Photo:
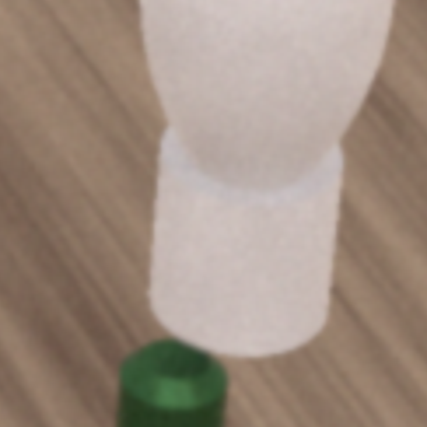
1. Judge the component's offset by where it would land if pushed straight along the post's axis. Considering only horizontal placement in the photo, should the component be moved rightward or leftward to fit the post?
It should be moved leftward.
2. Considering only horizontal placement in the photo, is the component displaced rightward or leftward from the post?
It's displaced rightward.
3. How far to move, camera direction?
4 mm toward the camera.
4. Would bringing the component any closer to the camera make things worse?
No
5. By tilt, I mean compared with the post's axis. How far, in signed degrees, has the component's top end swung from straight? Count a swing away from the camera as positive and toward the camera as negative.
-2°
